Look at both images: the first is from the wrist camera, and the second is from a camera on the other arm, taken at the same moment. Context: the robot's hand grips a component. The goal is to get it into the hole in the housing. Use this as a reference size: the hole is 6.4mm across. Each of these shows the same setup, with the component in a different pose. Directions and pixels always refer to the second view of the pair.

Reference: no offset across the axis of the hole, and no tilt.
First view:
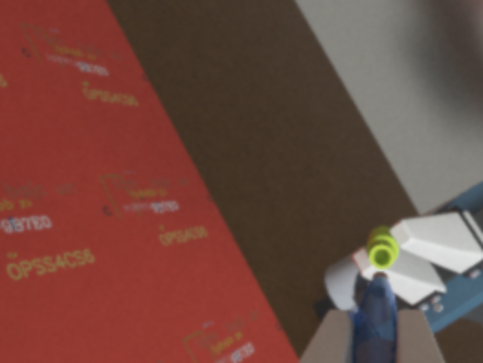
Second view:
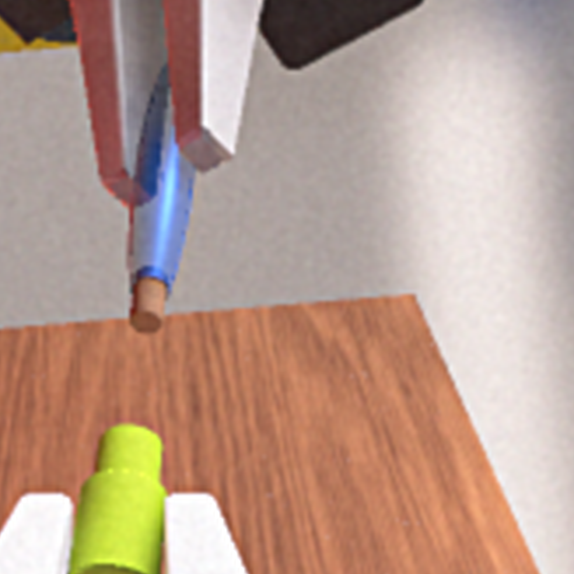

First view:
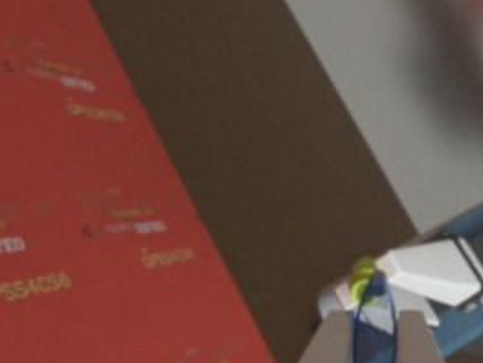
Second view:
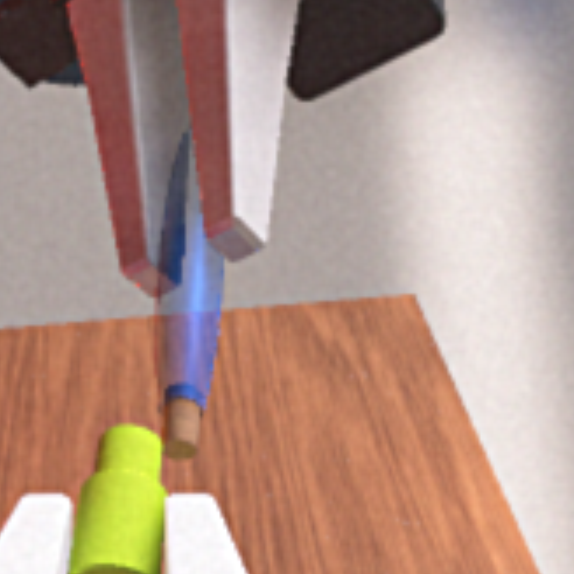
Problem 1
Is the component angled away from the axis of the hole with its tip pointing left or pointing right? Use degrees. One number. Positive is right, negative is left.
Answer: 1

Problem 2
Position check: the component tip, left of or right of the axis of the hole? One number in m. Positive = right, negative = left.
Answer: 0.0073
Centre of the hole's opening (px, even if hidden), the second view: (130, 445)
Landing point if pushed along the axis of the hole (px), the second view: (178, 457)
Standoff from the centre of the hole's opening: 0.0013 m

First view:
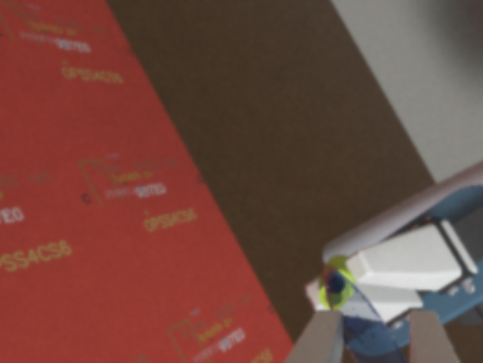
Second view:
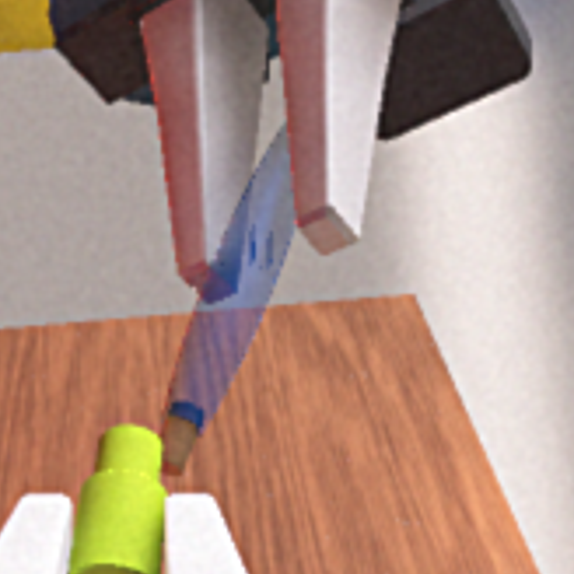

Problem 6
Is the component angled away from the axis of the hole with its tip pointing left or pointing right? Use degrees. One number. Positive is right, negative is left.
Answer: -15

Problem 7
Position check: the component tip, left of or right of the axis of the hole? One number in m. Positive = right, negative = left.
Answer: 0.0056
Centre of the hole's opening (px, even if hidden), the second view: (130, 445)
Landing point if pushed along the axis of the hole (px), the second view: (164, 479)
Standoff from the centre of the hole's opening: 0.0021 m
